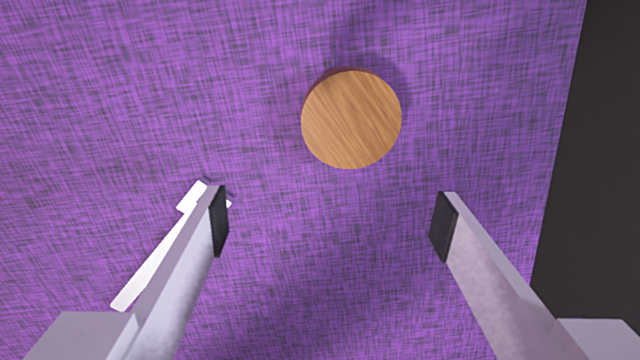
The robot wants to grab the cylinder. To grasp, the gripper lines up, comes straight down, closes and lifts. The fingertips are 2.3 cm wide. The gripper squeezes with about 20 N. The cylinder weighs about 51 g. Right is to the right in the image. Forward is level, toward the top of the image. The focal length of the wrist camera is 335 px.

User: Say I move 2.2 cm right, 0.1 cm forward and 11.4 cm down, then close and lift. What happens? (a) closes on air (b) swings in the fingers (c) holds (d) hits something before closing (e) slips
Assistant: c

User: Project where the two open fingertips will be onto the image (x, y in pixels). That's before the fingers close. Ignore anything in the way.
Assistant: (293, 124) and (412, 128)

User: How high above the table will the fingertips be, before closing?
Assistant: 1.2 cm

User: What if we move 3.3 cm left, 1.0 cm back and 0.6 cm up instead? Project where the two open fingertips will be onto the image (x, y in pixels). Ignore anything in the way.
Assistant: (145, 237) and (354, 242)

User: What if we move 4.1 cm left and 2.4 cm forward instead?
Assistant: (112, 156) and (337, 163)

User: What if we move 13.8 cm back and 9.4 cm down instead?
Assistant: (273, 289) and (373, 291)

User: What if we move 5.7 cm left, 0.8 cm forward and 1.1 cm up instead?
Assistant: (65, 207) and (296, 213)

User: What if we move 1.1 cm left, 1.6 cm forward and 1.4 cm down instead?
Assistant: (204, 159) and (403, 166)

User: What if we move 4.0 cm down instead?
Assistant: (245, 168) and (408, 173)

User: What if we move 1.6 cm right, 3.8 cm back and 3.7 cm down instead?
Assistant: (280, 231) and (430, 235)
